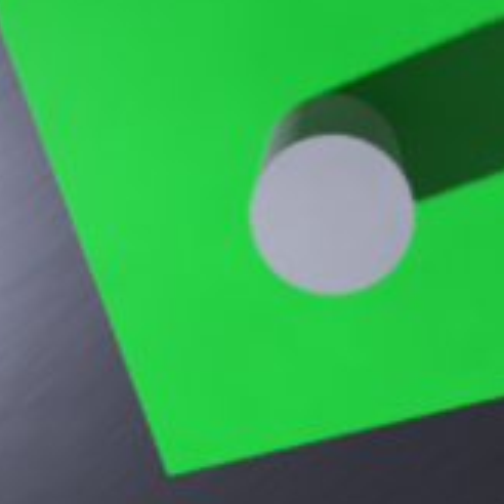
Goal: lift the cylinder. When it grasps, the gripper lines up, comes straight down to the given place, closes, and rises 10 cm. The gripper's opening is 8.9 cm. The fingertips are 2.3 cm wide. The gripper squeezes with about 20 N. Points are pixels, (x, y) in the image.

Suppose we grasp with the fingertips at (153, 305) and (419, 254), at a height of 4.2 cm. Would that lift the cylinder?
No.
